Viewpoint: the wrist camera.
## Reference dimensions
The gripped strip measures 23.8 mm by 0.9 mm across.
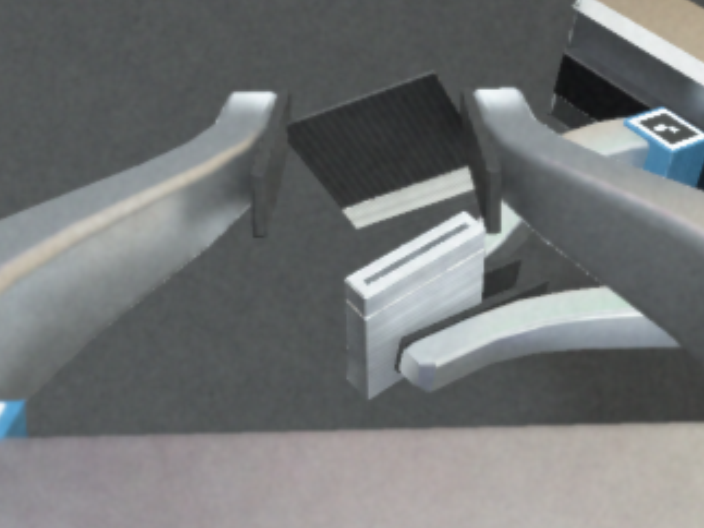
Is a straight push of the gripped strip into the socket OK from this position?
No. Swing the gripped strip's tail end 20 deg right and 17 deg to the far side, pivoting on its leading end. Turn it 33 deg counterclockwise, as seen from its tail end. Move the gripped strip 0.29 cm left and 2.17 cm to the far side. Then guide it straight in.

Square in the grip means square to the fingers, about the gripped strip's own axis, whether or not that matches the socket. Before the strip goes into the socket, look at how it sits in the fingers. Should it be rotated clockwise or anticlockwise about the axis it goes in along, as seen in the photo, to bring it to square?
It should be rotated clockwise.

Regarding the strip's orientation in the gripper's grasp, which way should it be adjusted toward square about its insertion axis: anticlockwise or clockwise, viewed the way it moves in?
Clockwise
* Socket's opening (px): [417, 252]
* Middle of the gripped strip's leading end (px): [434, 214]
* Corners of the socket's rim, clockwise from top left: [362, 279], [463, 221], [468, 226], [367, 284]
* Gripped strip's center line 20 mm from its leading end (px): [389, 149]
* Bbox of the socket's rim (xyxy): [362, 221, 468, 284]
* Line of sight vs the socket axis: 45 deg
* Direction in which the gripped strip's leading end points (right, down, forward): [0.35, 0.61, 0.72]

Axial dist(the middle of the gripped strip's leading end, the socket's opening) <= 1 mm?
No
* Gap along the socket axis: 2.98 cm
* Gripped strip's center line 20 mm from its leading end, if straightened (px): [437, 115]
